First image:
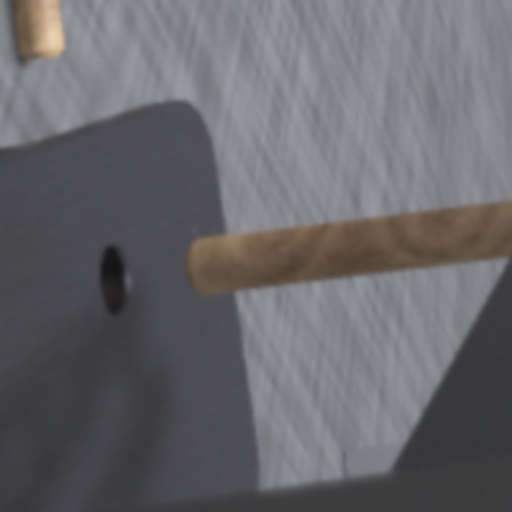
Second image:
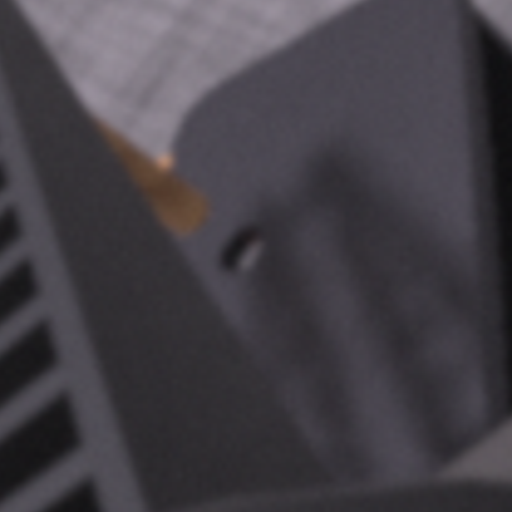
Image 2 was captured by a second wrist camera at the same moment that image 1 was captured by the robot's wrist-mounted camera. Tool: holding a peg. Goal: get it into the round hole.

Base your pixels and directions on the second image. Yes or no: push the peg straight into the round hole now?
Yes. It's lined up and straight, so guide it straight in.
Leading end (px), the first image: (192, 268)
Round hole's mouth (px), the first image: (115, 279)
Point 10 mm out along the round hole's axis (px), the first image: (206, 268)
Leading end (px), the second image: (196, 218)
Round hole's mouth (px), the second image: (239, 248)
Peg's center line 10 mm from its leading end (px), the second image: (145, 180)
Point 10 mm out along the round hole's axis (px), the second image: (190, 212)
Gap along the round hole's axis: 8.6 mm
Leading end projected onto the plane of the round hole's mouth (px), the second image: (238, 249)
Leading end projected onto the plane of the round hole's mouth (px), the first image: (114, 277)
